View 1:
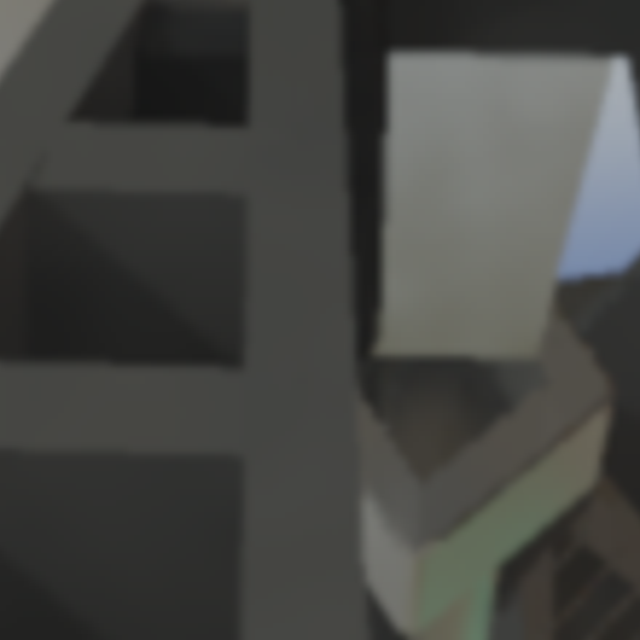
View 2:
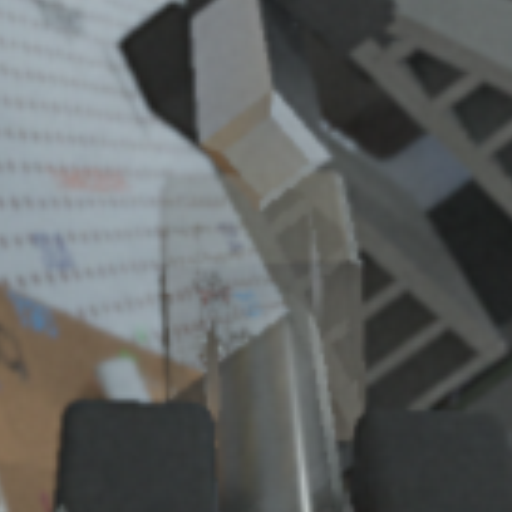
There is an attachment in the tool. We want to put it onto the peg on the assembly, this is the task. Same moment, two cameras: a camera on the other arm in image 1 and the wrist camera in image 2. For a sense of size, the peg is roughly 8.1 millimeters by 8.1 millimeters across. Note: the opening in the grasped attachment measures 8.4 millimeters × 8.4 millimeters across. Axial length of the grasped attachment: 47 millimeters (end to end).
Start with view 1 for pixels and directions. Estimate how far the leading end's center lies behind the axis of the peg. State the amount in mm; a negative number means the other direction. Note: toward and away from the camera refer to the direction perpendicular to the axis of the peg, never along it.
2
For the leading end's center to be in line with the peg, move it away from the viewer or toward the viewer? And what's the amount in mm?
toward, 2 mm
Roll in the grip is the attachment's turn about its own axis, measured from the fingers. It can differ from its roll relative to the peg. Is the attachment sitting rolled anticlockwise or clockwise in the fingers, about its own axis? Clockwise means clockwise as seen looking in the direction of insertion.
anticlockwise
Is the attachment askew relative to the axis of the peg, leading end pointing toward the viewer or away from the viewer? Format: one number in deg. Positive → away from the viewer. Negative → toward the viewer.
1
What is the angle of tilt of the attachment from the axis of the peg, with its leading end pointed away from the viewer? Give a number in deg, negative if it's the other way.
1
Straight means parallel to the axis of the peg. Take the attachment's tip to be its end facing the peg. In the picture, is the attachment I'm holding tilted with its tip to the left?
Yes
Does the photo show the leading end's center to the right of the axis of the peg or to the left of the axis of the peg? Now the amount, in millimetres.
right, 1 mm
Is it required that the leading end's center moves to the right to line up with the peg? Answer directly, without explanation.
no
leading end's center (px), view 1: [435, 358]
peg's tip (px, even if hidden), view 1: [439, 266]
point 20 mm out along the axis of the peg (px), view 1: [416, 398]
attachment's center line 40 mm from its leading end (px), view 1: [418, 576]
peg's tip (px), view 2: [266, 157]
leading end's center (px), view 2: [254, 254]
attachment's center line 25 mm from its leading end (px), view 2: [272, 451]
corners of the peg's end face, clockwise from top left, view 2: [221, 152], [271, 115], [310, 161], [261, 198]
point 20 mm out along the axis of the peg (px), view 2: [282, 262]
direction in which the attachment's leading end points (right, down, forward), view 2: [0.02, -0.25, 0.97]
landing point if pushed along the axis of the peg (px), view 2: [241, 147]
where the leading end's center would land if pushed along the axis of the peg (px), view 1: [461, 220]
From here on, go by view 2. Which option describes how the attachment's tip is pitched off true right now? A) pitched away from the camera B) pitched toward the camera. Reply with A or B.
B
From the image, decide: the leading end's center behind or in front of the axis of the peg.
in front
